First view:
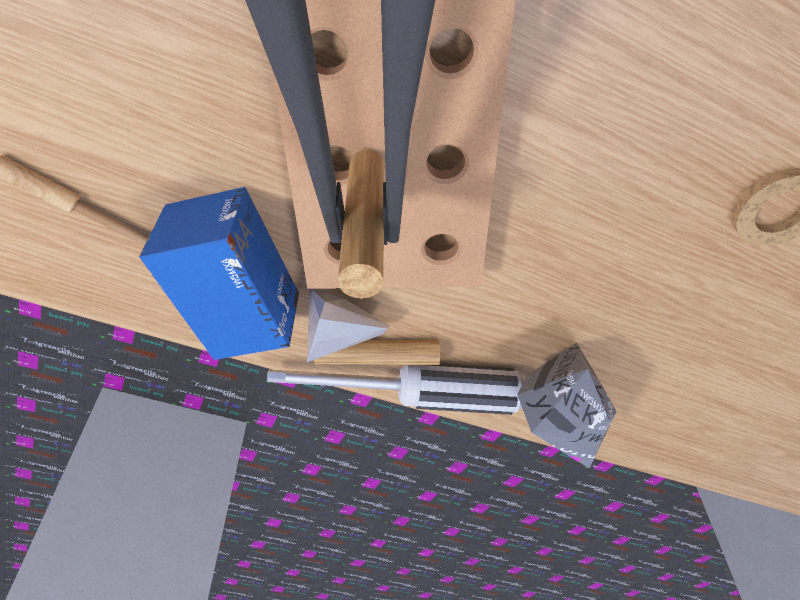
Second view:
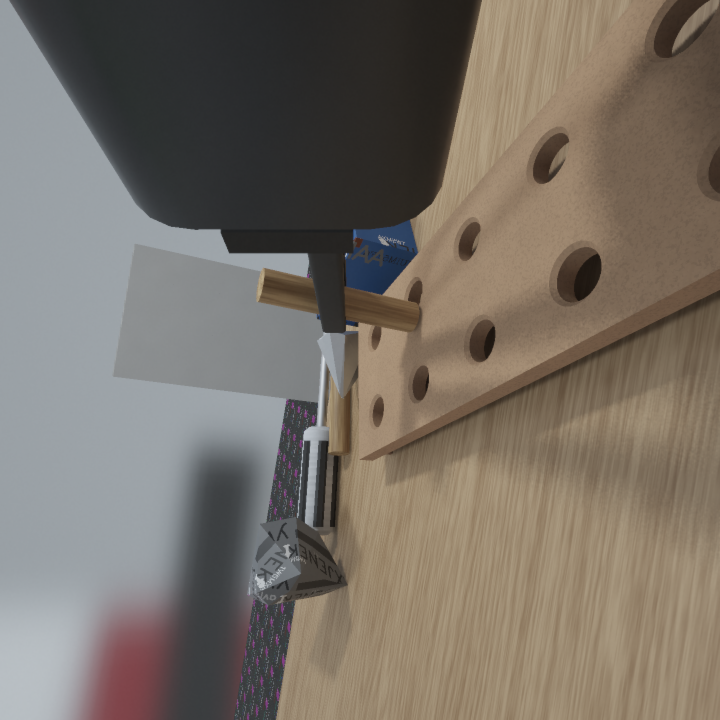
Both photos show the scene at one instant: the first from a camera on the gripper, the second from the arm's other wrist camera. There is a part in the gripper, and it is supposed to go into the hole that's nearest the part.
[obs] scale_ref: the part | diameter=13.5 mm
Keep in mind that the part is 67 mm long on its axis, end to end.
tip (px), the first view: (367, 165)
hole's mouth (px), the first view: (336, 165)
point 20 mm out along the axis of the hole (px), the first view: (332, 195)
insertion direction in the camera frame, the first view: [0.00, -0.69, 0.72]
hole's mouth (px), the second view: (412, 296)
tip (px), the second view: (411, 317)
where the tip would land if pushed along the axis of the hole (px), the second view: (415, 318)
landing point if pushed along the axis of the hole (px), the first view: (367, 163)
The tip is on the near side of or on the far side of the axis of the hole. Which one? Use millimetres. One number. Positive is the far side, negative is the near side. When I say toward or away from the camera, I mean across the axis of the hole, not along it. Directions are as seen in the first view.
-3
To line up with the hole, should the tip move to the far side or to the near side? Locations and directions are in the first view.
far side
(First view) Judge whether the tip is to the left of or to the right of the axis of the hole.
right
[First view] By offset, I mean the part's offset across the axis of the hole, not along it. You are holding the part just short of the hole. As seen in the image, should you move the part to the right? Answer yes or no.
No
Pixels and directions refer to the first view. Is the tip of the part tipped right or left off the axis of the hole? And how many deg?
0 deg
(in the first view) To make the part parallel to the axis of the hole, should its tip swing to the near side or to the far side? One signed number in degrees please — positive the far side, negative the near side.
-1
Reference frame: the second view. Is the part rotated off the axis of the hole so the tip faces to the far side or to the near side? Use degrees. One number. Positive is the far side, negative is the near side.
+1
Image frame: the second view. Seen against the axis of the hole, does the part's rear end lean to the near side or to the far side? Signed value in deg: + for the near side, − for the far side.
+1
